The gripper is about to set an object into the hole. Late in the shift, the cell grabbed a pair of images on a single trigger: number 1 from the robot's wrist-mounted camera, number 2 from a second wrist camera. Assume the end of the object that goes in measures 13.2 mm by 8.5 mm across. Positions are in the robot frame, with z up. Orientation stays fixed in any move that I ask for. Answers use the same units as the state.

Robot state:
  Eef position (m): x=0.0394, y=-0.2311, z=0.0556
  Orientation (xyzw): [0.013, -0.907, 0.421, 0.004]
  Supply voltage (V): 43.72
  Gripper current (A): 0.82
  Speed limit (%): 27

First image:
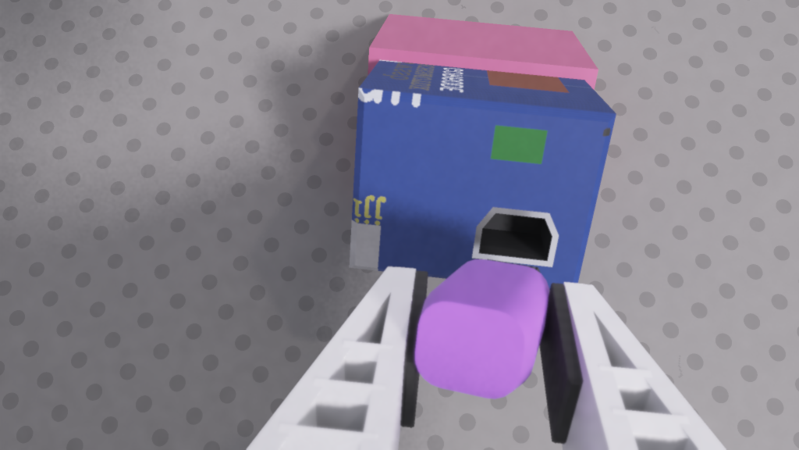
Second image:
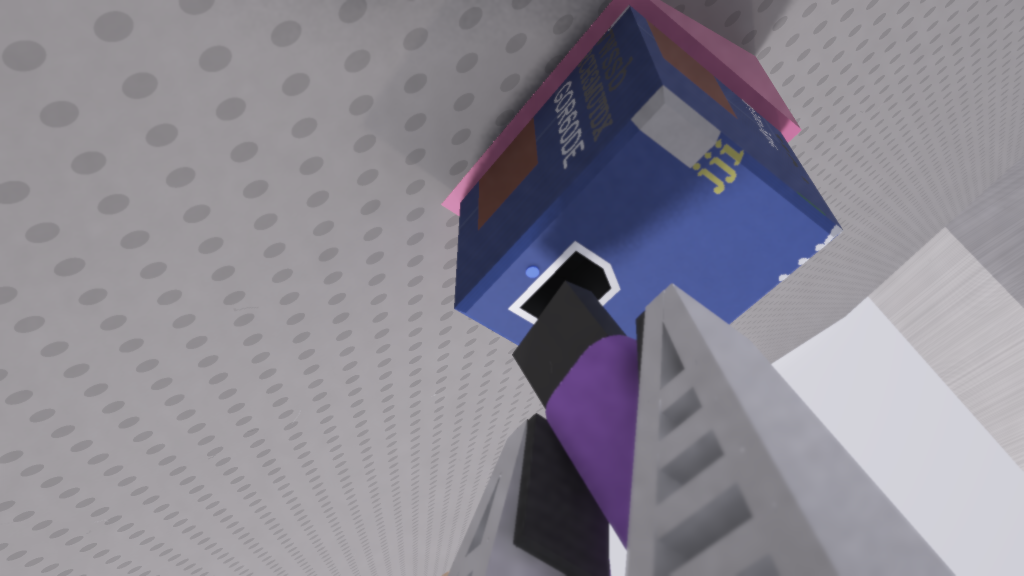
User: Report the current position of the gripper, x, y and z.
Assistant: x=0.0394, y=-0.2311, z=0.0556
